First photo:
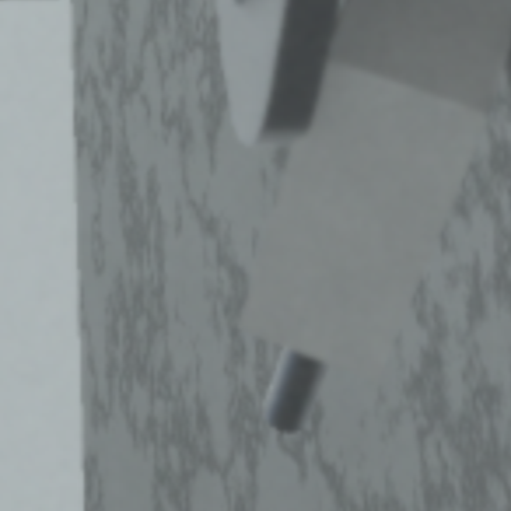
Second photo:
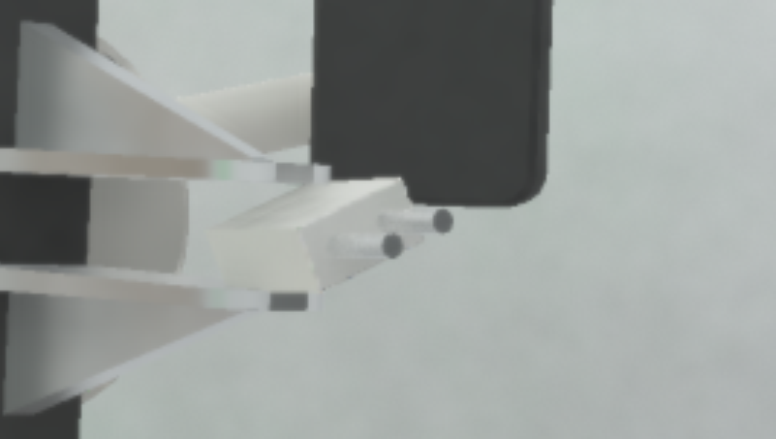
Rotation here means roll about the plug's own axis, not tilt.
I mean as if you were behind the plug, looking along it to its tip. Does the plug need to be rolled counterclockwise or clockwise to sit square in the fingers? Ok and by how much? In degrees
counterclockwise, 24°
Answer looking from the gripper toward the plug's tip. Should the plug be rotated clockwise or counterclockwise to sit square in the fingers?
counterclockwise
